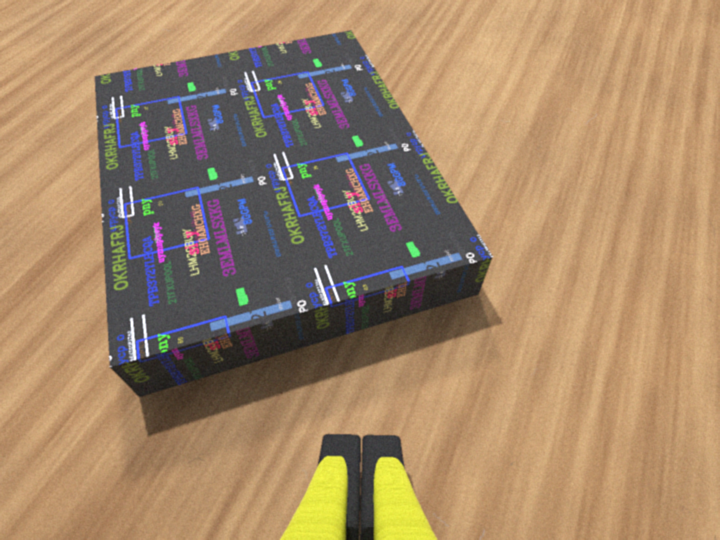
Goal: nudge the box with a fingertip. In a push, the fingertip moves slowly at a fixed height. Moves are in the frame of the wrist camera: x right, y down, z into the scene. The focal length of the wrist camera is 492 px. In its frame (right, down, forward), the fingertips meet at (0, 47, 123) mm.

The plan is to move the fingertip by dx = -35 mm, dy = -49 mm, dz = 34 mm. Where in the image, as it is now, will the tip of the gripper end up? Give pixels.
(250, 264)

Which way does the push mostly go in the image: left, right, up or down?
up

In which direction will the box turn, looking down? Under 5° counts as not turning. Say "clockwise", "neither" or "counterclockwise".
clockwise
